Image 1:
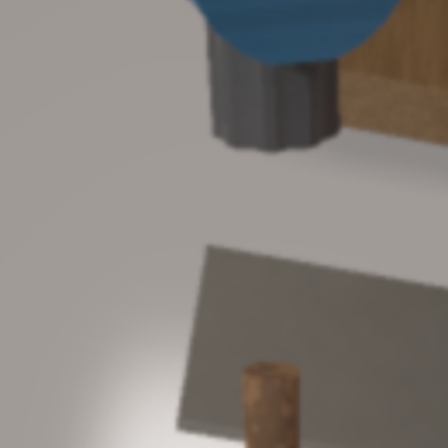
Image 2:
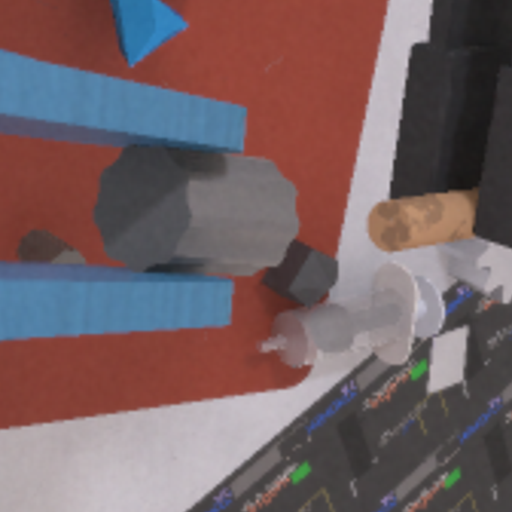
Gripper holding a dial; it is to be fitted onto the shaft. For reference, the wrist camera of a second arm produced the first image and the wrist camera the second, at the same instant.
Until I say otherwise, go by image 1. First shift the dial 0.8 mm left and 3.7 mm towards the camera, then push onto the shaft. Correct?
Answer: No. That move goes the wrong way. Tilt the dial's rear end 8.0° away from the camera, pivoting on its leading end. Shift the dial 0.8 mm left and 3.7 mm away from the camera. Then guide it straight on.
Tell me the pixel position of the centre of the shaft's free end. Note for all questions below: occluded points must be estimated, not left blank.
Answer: (271, 371)
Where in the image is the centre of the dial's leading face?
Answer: (276, 132)
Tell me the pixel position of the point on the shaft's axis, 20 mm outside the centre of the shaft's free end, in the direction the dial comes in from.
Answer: (269, 208)
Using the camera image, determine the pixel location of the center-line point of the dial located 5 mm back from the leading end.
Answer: (274, 87)
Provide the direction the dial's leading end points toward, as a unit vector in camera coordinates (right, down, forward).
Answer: [0.03, 0.84, 0.55]
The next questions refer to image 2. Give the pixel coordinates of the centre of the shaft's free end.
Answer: (388, 226)
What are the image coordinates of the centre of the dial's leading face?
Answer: (252, 216)
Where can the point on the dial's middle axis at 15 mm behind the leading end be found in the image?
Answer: (173, 209)
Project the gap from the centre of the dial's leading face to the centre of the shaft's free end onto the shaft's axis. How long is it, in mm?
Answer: 29.1 mm
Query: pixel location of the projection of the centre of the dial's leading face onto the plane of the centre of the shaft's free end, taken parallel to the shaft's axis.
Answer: (389, 198)
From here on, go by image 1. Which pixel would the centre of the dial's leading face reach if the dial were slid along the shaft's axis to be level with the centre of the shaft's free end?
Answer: (278, 381)
